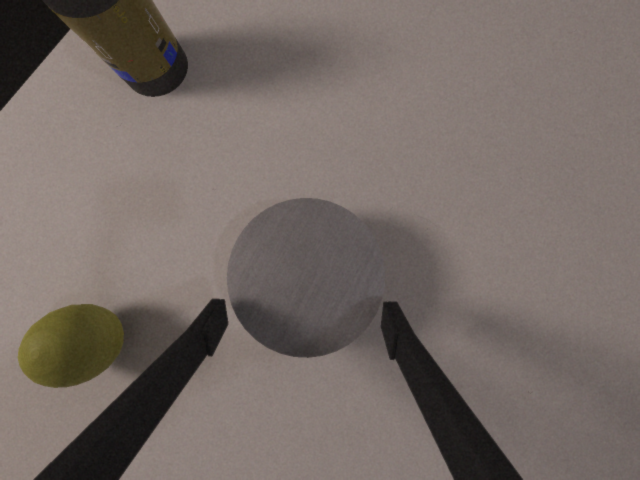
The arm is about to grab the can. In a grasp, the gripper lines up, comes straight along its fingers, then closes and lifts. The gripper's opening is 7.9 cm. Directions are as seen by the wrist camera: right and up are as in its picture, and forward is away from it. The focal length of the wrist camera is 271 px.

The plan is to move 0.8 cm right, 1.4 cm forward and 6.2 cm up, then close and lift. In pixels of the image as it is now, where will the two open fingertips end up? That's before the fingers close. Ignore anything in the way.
(249, 195) and (389, 197)

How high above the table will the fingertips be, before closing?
3.4 cm

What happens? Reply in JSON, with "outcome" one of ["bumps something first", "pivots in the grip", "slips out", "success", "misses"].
{"outcome": "slips out"}

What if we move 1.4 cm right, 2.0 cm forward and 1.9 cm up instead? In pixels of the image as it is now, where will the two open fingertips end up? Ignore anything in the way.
(263, 270) and (398, 272)

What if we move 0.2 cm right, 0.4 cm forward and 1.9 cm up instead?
(234, 272) and (384, 274)
